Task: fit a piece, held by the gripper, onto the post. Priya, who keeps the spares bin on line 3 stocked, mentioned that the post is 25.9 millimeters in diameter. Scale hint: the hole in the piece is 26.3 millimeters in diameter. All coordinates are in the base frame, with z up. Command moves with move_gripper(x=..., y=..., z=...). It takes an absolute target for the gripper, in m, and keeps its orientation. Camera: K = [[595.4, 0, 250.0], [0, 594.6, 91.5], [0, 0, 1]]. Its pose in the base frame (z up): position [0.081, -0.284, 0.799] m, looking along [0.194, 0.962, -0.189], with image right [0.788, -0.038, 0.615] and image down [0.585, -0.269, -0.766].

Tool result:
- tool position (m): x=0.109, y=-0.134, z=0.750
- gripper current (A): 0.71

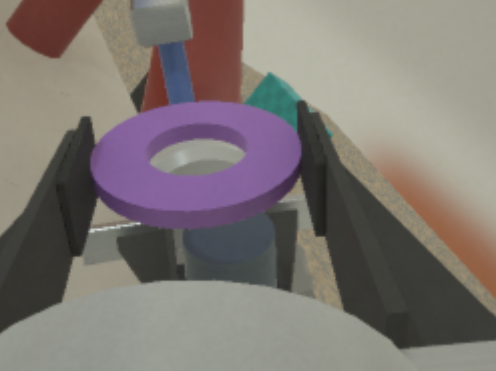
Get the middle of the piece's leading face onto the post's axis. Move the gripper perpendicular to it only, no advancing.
move_gripper(x=0.114, y=-0.134, z=0.754)
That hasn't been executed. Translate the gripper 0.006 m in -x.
move_gripper(x=0.103, y=-0.134, z=0.750)
